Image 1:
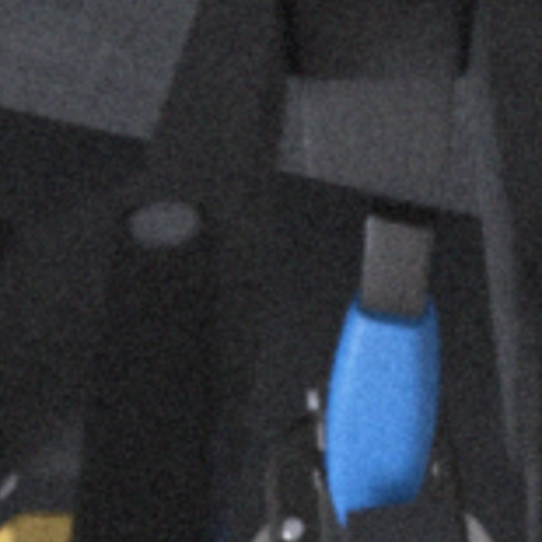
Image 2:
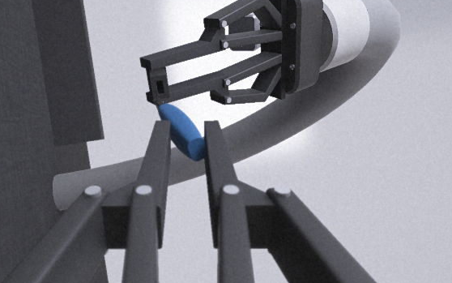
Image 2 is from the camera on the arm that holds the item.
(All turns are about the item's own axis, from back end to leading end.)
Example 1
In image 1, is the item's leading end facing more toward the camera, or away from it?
toward
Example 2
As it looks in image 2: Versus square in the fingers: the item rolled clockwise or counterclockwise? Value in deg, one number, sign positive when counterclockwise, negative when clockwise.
19
